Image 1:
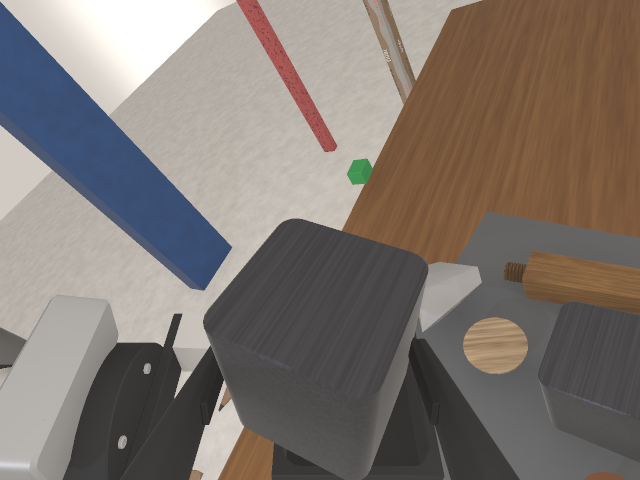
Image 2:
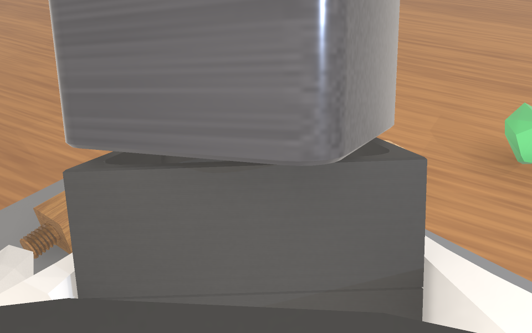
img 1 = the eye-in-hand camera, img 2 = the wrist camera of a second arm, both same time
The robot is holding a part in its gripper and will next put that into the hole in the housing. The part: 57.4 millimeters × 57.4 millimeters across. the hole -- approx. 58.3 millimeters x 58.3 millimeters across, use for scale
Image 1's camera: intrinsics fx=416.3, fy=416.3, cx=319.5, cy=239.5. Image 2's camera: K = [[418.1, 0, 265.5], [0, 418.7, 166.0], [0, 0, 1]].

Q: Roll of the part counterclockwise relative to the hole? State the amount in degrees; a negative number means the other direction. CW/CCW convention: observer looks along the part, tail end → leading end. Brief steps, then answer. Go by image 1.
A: Across its leading end, its midline runs from (270, 364) to (387, 417)
Matched to the hole, that would run from (261, 390) to (390, 388)
So it's rolled about 26° clockwise
=> -26
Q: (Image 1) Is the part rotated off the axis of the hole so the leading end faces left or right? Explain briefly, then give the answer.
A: Leading end at (325, 389)
50 mm back along its center line: (322, 321)
If it were straight, that would be at (327, 319)
The difference has a component of 4.9 px left
At about 2.87 px/mm, that's 4.9 / 2.87 = 1.7 mm
Its tail end leans asin(1.7 / 50) = 2° that way, so its leading end points right
=> Right
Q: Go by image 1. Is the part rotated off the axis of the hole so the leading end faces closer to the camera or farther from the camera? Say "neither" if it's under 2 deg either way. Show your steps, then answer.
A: Leading end at (325, 389)
50 mm back along its center line: (322, 321)
If it were straight, that would be at (327, 319)
The difference has a component of 2.6 px closer to the camera
At about 2.35 px/mm, that's 2.6 / 2.35 = 1.1 mm
Its tail end leans asin(1.1 / 50) = 1° that way, so its leading end points farther from the camera
=> neither
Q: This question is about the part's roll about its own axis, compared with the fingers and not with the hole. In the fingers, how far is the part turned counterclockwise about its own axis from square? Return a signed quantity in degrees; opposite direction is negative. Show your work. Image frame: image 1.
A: Across its leading end, its midline runs from (270, 364) to (387, 417)
Square in the fingers, that would run from (261, 390) to (390, 388)
So it's rolled about 26° clockwise
=> -26
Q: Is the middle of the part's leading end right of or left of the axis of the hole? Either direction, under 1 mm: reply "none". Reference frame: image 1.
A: Left
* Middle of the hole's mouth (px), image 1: (353, 393)
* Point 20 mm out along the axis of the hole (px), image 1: (355, 369)
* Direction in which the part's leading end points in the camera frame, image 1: [0.03, 0.72, 0.69]
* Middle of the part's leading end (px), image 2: (247, 134)
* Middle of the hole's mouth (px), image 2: (250, 142)
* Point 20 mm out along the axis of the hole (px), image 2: (247, 61)
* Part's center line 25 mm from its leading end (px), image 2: (244, 18)
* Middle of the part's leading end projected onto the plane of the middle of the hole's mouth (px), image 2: (248, 148)
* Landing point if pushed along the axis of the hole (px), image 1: (325, 393)
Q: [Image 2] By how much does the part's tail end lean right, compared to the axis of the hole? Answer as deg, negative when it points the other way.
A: +1
